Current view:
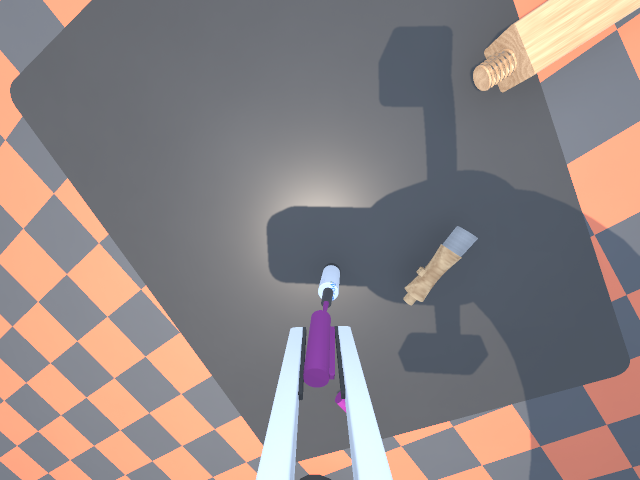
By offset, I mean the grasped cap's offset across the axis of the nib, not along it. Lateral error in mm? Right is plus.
-1.5 mm

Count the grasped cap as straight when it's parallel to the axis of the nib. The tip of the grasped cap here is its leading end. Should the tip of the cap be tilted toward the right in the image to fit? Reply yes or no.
yes

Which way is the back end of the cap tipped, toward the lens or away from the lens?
Away from the lens
